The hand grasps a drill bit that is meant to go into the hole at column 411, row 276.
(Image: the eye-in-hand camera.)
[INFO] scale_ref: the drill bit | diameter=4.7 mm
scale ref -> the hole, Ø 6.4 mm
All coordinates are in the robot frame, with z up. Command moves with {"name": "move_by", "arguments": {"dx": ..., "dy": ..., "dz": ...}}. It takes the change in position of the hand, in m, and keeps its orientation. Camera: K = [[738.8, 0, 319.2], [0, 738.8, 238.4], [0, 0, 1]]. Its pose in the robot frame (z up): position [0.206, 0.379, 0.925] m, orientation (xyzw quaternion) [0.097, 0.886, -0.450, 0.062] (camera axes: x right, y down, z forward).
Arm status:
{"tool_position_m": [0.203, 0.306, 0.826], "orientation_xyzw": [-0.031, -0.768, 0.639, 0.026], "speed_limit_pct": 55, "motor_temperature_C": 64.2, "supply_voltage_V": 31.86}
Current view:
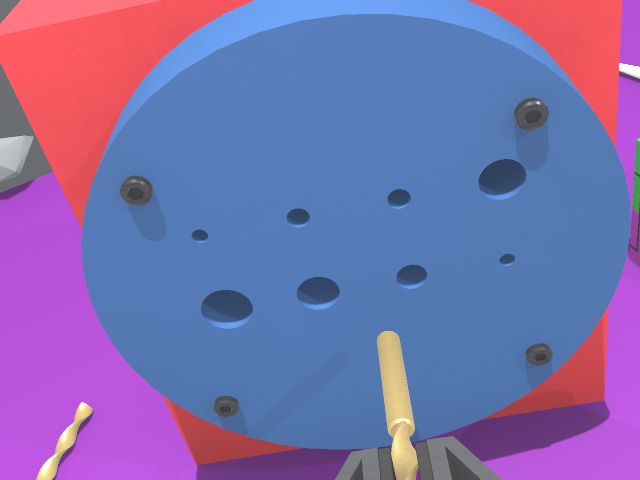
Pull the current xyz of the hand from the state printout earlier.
[0.203, 0.306, 0.826]
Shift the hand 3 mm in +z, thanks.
{"name": "move_by", "arguments": {"dx": 0.000, "dy": 0.000, "dz": 0.003}}
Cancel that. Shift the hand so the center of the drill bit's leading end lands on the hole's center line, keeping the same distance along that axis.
{"name": "move_by", "arguments": {"dx": -0.007, "dy": 0.001, "dz": 0.010}}
